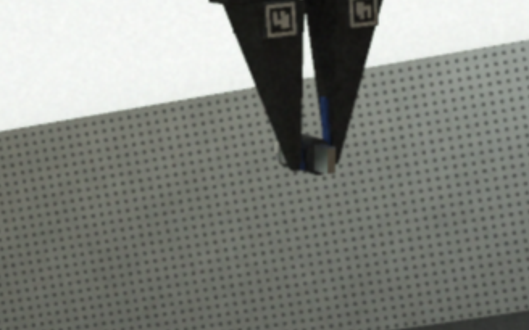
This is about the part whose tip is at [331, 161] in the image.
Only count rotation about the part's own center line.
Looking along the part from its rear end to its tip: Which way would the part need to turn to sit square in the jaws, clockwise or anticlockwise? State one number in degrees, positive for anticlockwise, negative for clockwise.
-4
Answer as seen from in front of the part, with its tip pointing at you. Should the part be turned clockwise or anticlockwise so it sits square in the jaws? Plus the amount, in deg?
anticlockwise, 4 degrees
